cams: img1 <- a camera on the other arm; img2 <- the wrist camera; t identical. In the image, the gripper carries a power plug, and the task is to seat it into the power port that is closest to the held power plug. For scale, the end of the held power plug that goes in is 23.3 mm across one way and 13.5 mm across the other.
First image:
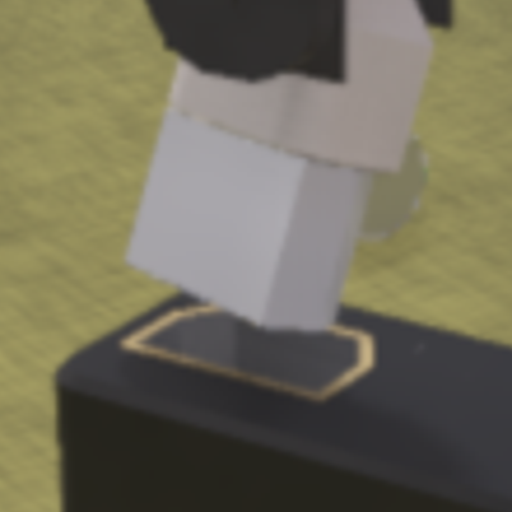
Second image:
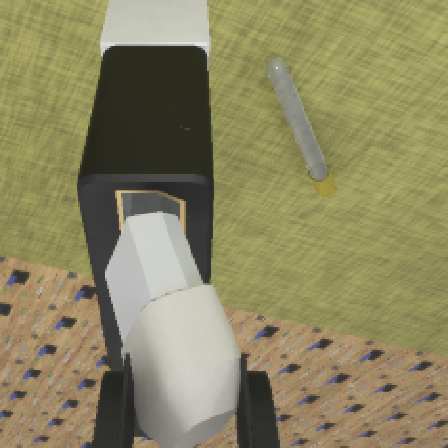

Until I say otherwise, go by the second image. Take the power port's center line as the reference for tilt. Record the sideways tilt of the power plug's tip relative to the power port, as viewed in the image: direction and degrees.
Left, 22°

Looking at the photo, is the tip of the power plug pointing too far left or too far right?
It's pointing too far left.

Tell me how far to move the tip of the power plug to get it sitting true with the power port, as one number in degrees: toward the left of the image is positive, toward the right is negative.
-22°

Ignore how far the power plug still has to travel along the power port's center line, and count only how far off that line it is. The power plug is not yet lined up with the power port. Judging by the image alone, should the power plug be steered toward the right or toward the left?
Toward the right

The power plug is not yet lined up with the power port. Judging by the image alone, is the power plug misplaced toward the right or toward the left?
Toward the left

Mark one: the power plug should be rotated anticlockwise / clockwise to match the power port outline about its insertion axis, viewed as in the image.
anticlockwise

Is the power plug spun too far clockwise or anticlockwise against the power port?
clockwise

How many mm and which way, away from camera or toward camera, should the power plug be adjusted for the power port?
1.5 mm away from the camera.

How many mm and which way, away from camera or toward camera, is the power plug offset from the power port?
1.5 mm toward the camera.

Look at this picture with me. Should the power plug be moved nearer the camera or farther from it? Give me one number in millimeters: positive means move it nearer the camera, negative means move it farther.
-1.5 mm

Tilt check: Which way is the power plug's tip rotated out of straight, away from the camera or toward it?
The tip is rotated 4° toward the camera.

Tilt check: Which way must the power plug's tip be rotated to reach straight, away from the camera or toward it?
The tip must be rotated 4° away from the camera.

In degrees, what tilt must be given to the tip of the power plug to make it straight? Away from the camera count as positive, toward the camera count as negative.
+4°
